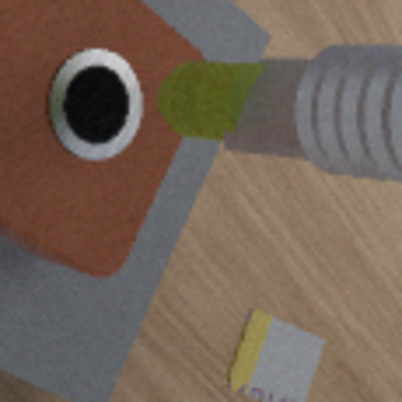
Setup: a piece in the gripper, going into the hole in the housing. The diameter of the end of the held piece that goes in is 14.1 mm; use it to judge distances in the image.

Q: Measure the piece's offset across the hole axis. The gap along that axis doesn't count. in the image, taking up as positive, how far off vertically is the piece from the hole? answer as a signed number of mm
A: +2.0 mm
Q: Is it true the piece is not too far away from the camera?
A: No
